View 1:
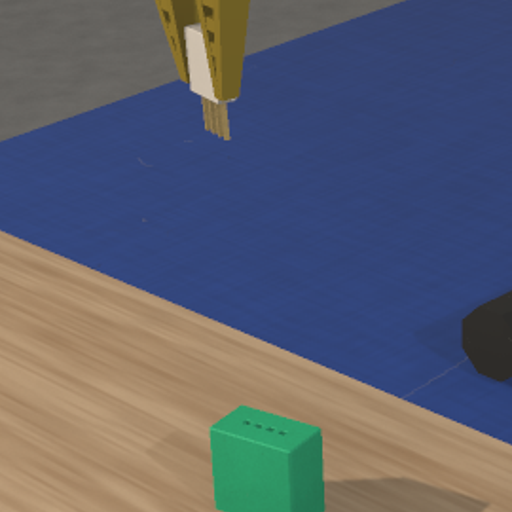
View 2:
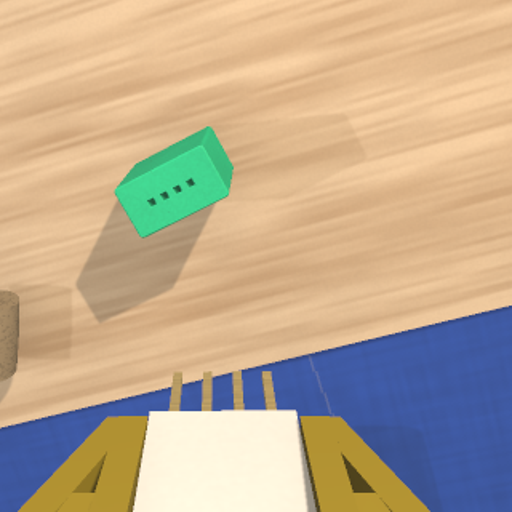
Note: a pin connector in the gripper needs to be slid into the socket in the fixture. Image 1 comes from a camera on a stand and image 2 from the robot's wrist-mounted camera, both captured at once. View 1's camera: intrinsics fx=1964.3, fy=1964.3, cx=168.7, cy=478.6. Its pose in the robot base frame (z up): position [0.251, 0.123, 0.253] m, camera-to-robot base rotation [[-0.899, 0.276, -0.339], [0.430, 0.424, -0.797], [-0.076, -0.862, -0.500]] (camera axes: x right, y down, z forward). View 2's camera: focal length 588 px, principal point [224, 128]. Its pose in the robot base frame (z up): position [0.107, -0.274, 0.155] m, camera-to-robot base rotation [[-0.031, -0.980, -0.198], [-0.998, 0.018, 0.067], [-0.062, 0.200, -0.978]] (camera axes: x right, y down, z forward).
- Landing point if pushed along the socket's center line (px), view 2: [241, 194]
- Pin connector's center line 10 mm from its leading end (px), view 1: [213, 92]

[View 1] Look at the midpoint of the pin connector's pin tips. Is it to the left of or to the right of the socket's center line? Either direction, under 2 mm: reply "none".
Left

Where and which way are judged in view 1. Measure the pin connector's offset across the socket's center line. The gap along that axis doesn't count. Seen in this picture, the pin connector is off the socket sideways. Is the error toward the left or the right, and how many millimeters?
Toward the left, 6.8 mm
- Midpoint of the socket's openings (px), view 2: [171, 193]
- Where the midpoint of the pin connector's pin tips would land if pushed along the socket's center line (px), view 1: [235, 399]
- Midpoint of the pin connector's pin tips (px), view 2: [222, 375]
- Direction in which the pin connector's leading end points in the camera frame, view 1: [0.12, 0.89, 0.44]

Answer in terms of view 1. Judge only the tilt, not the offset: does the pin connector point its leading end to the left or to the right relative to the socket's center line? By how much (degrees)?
2° right

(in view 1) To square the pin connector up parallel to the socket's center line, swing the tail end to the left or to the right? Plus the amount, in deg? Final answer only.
2° right
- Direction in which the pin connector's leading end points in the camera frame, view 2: [-0.01, -0.19, 0.98]
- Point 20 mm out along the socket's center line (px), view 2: [156, 223]

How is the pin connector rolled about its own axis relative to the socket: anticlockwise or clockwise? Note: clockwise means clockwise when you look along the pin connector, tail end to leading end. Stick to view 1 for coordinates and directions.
Clockwise

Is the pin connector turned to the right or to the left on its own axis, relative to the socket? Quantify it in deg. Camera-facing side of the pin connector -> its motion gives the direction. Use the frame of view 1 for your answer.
28° left
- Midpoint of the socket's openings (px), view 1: [265, 427]

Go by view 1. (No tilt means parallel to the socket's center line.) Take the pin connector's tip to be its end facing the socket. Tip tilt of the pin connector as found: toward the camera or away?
As found, the tip is tilted 4° toward the camera.

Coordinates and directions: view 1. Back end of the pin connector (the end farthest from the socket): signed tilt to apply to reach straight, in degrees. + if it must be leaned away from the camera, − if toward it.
-4°

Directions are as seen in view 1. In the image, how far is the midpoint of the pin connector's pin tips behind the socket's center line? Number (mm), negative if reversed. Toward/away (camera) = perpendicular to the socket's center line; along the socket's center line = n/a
15.2

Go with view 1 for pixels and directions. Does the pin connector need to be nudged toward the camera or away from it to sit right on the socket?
Toward it
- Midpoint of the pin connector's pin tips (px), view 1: [217, 134]
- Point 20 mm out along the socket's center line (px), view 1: [260, 353]
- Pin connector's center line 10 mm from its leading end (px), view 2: [223, 434]

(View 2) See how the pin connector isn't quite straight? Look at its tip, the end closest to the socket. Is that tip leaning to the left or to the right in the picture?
Left

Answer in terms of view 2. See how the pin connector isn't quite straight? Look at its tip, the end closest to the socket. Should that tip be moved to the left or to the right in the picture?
Right
